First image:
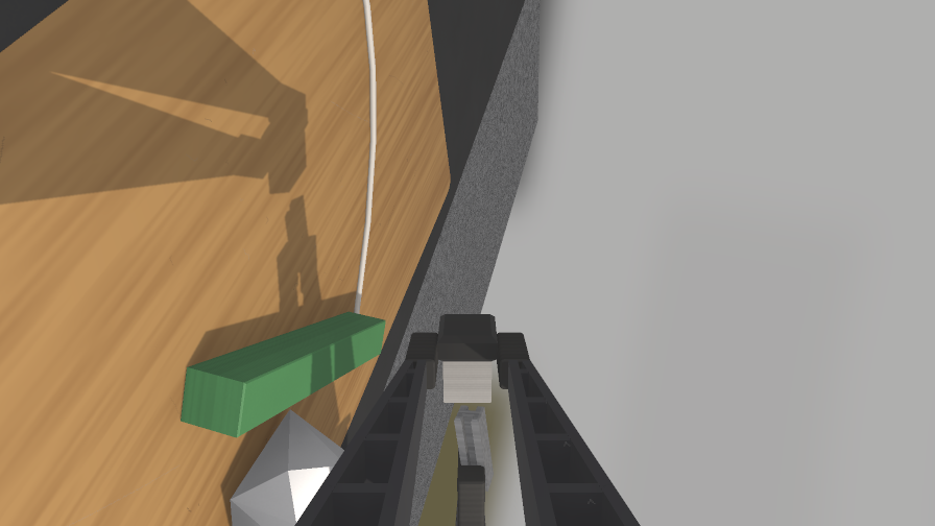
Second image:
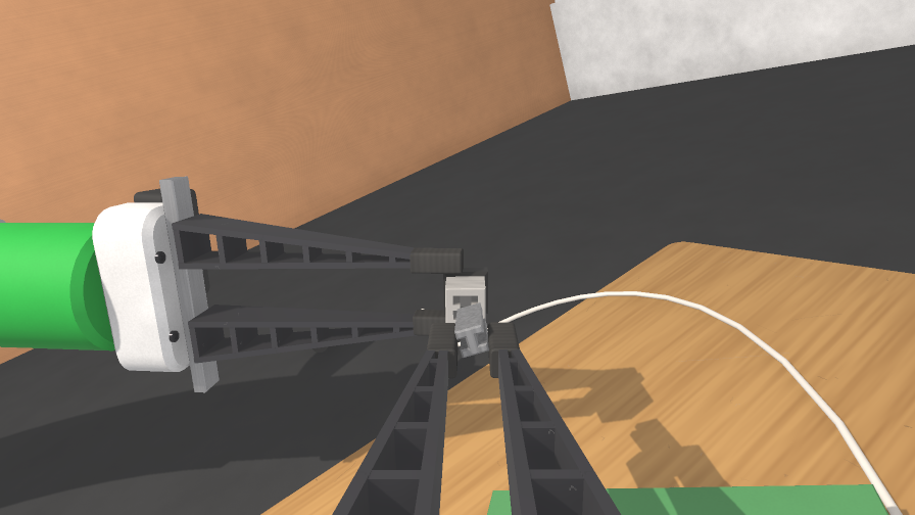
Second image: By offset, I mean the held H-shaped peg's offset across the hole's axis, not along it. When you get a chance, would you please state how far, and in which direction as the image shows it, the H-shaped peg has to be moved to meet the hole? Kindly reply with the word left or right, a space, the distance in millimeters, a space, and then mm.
left 2 mm
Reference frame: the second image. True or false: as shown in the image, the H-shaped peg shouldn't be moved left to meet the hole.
False
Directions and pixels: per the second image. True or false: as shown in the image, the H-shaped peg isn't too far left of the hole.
True
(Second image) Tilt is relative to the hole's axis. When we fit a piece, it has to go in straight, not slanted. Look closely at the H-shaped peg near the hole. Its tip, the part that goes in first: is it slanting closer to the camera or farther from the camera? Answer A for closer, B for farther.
B
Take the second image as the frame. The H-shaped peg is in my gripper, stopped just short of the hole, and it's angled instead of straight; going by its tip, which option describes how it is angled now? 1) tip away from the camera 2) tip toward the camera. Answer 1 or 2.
1
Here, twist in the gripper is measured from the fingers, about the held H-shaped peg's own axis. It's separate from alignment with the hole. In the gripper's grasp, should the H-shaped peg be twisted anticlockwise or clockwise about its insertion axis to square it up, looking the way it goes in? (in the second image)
Clockwise
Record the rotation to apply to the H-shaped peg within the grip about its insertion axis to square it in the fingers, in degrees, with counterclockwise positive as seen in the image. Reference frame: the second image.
-16°
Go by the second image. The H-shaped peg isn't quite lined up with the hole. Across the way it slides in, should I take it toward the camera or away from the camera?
away
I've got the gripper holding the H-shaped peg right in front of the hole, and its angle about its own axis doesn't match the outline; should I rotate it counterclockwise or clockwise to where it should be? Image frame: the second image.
Rotate it 16° clockwise.
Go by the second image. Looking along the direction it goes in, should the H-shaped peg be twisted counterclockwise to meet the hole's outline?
No.
